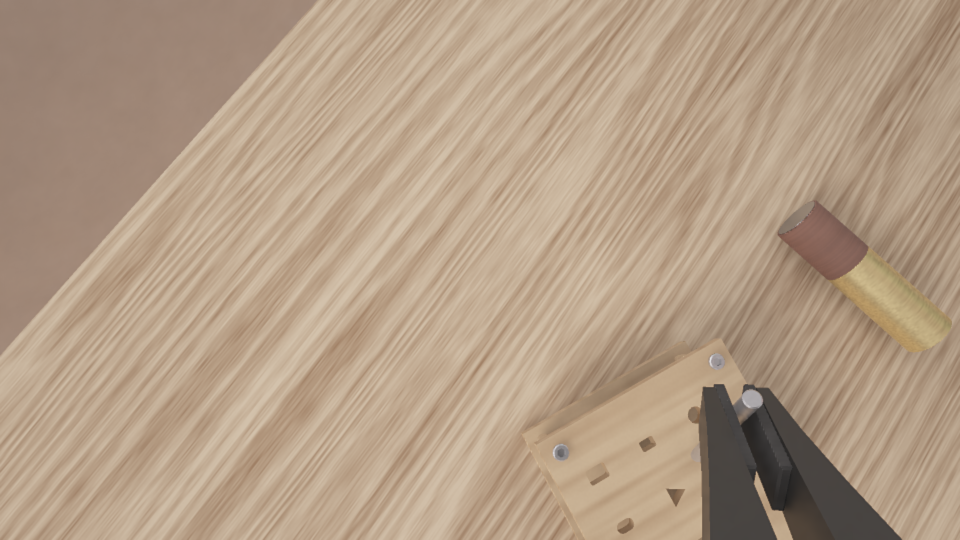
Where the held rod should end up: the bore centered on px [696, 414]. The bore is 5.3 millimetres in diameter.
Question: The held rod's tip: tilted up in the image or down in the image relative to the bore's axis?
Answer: Down
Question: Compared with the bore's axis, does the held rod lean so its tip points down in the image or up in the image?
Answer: Down
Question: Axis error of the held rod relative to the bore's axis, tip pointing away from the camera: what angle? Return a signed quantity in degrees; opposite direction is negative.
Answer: +18
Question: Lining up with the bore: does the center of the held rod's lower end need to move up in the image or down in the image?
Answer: Up
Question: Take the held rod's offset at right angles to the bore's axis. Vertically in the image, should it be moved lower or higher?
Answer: Higher
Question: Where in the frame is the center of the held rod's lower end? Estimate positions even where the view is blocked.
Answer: (697, 455)
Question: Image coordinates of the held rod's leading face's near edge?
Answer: (690, 454)
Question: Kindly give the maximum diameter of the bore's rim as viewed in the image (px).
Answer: 17
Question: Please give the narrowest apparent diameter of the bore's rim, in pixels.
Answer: 16
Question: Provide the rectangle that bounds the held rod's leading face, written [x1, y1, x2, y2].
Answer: [690, 448, 704, 462]
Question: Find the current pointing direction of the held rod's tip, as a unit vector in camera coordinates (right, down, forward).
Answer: [0.14, 0.45, 0.88]
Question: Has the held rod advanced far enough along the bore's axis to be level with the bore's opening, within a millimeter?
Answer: No
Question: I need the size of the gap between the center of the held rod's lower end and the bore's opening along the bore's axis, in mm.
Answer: 4
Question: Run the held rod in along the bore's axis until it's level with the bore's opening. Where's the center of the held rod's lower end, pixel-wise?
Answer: (691, 453)
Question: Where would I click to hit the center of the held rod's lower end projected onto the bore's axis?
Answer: (702, 416)
